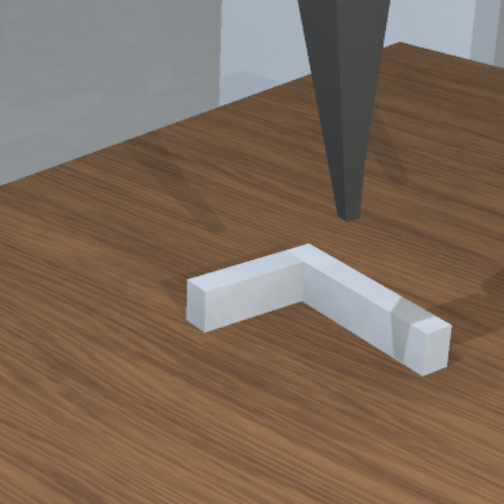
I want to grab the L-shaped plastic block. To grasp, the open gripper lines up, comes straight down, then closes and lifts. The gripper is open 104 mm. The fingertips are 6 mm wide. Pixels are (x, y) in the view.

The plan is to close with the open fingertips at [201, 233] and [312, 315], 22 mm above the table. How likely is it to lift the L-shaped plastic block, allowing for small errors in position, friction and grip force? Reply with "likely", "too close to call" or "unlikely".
too close to call
